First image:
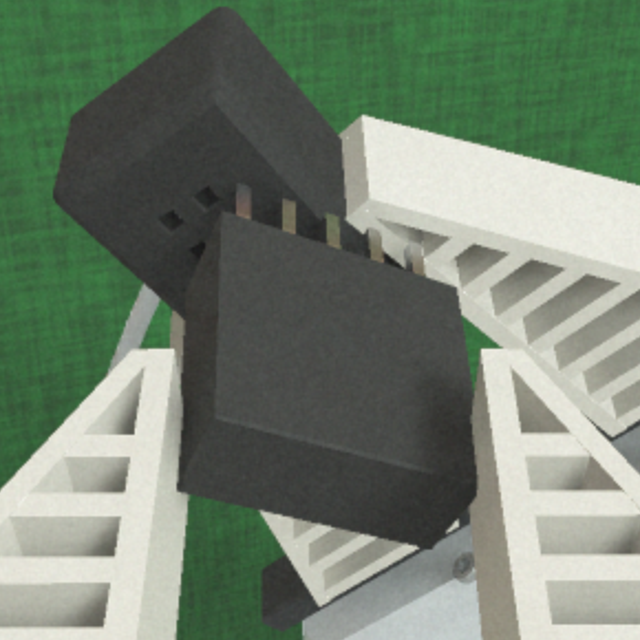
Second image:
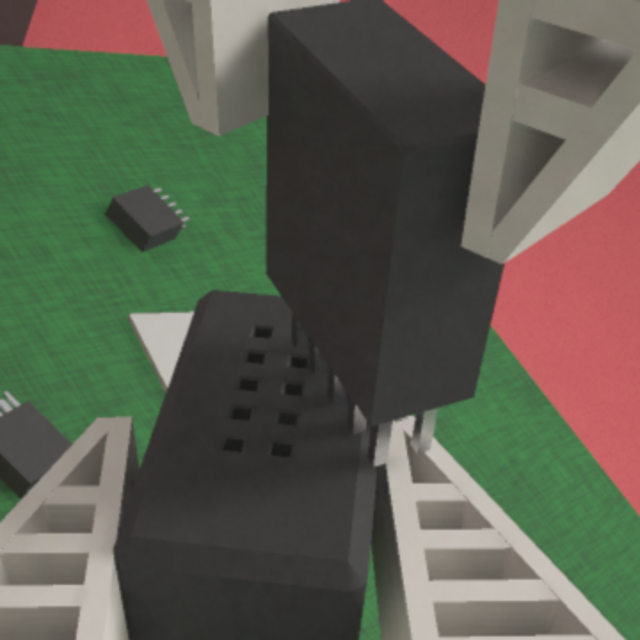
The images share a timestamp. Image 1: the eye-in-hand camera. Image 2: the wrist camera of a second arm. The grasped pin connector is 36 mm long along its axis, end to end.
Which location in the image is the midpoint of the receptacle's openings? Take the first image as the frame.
[248, 271]
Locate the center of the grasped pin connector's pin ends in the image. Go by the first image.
[320, 237]
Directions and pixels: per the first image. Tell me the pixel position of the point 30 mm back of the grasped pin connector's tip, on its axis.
[330, 443]
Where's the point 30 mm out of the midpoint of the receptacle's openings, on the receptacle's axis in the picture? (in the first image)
[237, 468]
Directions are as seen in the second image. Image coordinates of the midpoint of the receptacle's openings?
[271, 385]
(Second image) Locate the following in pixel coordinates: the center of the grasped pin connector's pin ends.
[356, 393]
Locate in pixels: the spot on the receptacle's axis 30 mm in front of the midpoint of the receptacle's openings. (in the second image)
[275, 117]
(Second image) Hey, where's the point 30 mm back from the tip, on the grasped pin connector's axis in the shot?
[383, 128]
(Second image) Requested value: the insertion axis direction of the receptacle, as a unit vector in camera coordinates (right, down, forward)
[-0.02, 0.68, 0.73]
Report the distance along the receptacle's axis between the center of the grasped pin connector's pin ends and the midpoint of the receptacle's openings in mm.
0.7 mm
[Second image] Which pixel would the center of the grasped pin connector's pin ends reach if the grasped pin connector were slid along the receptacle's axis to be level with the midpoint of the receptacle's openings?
[356, 397]
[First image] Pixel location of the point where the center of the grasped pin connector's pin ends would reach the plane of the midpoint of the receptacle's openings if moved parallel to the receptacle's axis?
[320, 233]
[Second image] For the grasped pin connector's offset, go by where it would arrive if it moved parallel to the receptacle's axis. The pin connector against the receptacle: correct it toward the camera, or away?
away
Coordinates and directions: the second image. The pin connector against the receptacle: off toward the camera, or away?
toward the camera
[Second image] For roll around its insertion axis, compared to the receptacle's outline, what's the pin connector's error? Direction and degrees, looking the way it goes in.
Counterclockwise 30.1°
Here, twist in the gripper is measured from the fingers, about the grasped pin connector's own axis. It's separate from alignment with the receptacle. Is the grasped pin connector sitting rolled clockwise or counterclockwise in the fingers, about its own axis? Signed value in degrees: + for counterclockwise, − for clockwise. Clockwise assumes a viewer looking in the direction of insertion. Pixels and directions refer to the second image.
-23.7
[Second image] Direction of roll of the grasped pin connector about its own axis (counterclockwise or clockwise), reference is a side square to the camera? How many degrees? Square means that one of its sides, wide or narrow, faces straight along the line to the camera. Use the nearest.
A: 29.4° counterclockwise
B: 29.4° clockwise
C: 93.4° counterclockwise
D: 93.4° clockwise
A
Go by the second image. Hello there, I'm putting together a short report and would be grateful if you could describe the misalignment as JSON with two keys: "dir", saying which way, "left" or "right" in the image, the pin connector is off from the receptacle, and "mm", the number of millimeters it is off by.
{"dir": "right", "mm": 9.6}
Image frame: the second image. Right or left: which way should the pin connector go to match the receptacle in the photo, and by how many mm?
Left, 9.6 mm
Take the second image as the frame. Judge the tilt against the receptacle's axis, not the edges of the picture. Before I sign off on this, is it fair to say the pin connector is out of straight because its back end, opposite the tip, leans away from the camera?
No
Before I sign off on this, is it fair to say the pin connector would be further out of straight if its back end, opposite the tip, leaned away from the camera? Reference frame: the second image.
No
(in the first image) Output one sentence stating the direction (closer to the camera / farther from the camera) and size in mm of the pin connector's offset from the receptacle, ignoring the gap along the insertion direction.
The pin connector is 5.7 mm closer to the camera.
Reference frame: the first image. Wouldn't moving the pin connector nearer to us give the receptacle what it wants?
No
